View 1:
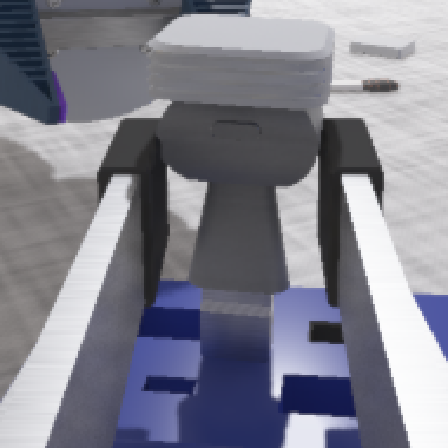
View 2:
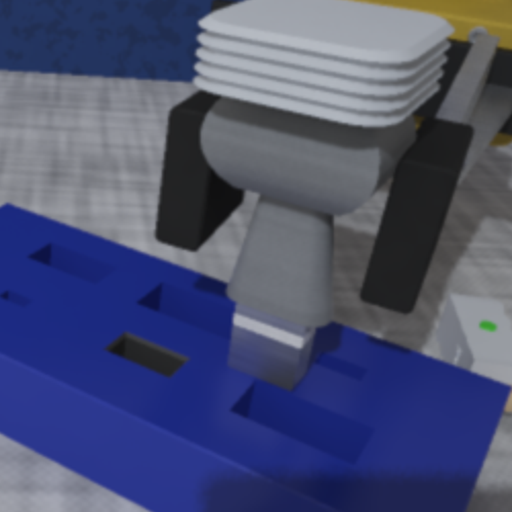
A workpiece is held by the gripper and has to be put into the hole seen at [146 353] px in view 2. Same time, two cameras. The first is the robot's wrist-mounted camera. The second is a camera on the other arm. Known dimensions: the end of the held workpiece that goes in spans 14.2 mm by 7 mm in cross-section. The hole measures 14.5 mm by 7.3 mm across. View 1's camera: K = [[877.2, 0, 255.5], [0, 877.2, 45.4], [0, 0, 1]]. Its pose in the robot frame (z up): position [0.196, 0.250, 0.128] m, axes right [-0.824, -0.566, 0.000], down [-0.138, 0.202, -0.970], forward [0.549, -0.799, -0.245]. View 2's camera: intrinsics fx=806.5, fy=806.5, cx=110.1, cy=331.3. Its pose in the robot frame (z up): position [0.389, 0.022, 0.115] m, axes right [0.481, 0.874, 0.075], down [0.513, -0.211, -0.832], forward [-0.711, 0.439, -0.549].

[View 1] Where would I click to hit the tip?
(236, 350)

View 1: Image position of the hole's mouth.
(344, 333)

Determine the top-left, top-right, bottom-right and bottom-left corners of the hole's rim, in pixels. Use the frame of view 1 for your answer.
(312, 322), (378, 325), (378, 344), (310, 340)

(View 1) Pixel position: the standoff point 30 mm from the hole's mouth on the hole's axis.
(348, 205)

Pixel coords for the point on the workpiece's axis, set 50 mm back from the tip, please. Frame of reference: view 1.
(243, 122)

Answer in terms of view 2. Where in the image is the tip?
(266, 370)

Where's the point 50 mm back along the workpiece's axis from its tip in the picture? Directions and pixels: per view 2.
(308, 131)

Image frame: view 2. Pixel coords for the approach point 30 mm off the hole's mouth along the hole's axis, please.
(162, 221)

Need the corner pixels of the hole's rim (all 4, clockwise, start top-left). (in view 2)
(107, 349), (126, 333), (185, 358), (168, 375)

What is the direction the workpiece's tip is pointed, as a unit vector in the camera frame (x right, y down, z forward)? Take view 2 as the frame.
[-0.04, 0.83, 0.56]

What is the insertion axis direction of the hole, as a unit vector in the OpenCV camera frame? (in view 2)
[-0.08, 0.83, 0.55]

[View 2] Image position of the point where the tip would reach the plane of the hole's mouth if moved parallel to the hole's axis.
(265, 372)

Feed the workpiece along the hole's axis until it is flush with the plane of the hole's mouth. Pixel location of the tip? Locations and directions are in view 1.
(236, 352)

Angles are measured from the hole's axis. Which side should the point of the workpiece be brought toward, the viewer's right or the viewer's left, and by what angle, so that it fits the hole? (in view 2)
The viewer's left, 2°

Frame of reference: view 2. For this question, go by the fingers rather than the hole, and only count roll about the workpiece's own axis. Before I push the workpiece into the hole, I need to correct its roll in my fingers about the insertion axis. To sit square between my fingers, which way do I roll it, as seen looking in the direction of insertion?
Counterclockwise

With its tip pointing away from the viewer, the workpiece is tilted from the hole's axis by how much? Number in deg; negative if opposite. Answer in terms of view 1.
-1
